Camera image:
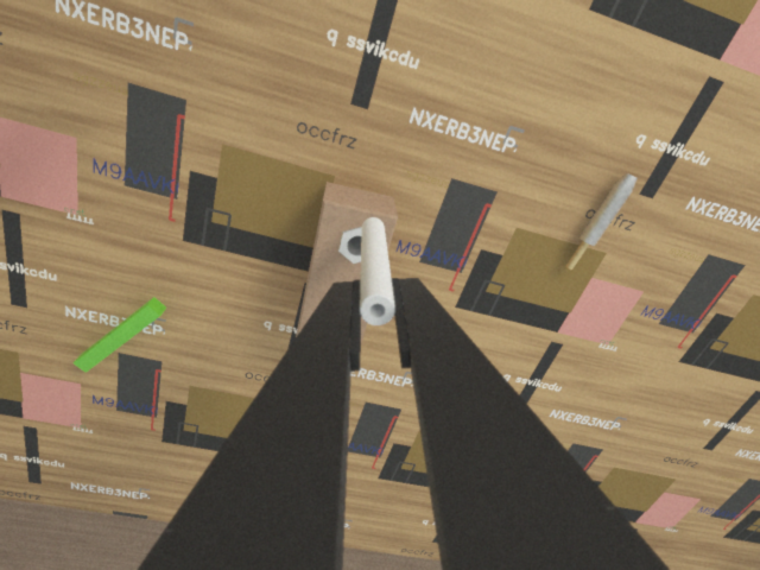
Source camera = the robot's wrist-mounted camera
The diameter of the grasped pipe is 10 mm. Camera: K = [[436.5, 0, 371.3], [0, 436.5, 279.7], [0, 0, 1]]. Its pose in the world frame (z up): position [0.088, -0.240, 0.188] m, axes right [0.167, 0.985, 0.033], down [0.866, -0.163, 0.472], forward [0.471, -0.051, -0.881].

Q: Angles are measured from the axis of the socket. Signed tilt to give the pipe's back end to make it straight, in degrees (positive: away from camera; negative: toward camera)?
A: +4°

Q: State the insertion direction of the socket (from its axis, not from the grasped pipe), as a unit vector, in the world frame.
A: [0.00, 0.00, -1.00]

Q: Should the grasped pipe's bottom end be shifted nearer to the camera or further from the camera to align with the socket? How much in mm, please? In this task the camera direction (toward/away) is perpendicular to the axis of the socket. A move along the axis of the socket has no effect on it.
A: further, 12.7 mm

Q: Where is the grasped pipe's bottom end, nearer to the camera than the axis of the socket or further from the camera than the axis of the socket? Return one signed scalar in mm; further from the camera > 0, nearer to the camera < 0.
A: -12.7

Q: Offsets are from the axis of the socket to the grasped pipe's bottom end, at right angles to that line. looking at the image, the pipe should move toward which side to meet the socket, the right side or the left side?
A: the left side

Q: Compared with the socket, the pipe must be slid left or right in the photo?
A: Left

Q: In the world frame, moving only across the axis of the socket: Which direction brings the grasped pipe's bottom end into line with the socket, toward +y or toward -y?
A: -y

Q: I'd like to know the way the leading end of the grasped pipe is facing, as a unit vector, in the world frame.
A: [0.06, 0.01, -1.00]

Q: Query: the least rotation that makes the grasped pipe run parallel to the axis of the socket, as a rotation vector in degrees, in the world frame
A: [0, 4, 0]
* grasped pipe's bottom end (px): (372,228)
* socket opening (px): (358,246)
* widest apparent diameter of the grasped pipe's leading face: 23 px
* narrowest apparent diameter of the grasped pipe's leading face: 22 px
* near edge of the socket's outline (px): (357,235)
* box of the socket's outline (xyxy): [347, 235, 369, 256]
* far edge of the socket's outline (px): (358,256)
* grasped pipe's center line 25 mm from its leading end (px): (374,248)
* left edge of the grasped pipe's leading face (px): (361,228)
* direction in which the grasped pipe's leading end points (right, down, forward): [-0.01, -0.42, 0.91]
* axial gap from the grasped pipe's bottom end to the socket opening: 10.6 mm
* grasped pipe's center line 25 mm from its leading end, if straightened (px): (375,252)
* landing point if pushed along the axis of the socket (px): (372,220)
